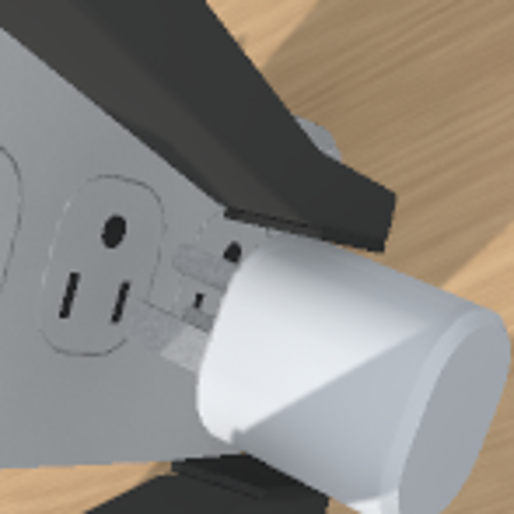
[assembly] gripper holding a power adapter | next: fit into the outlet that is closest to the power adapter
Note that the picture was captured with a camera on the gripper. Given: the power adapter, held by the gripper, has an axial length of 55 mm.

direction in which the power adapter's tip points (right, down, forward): [-0.81, -0.38, 0.45]
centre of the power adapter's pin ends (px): (167, 290)
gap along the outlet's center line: 8.3 mm
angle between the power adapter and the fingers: 85 degrees
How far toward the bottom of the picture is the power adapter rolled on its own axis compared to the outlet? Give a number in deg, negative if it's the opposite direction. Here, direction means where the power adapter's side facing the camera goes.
1
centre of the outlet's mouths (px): (104, 267)
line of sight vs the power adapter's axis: 53 degrees
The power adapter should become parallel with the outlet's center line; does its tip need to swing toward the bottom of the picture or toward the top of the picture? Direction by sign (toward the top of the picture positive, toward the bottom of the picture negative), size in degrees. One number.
-4
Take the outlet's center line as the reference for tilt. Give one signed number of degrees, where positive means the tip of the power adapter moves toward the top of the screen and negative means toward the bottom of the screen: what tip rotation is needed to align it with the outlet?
-4
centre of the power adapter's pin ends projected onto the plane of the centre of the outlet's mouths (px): (127, 276)
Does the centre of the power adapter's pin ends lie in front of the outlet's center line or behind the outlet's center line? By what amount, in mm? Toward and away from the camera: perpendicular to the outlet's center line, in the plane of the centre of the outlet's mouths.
behind, 6.2 mm
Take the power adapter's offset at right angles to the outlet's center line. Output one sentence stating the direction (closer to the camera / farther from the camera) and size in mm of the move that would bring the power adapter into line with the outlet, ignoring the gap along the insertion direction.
Move it 6.2 mm closer to the camera.
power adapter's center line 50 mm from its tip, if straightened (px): (441, 387)
